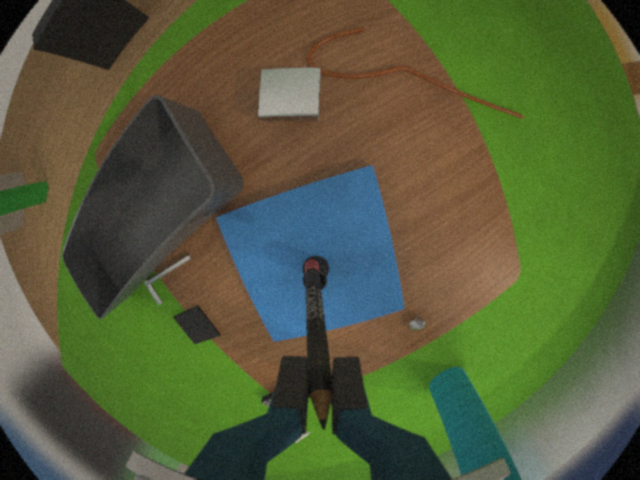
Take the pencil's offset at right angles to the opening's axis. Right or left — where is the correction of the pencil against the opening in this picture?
Right

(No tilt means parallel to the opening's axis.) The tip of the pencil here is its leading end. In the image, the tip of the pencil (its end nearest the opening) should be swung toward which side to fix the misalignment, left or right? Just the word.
right

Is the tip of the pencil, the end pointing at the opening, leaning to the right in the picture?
No

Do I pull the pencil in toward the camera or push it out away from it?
Push it out away from the camera, 18 mm.

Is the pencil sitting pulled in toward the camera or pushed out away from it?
Pulled in toward the camera, 18 mm.

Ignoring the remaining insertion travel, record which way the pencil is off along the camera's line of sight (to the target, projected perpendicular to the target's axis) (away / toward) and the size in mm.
Toward, 18 mm

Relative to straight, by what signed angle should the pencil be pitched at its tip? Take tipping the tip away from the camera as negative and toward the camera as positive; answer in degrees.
-5.7°

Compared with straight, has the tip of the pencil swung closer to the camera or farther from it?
closer
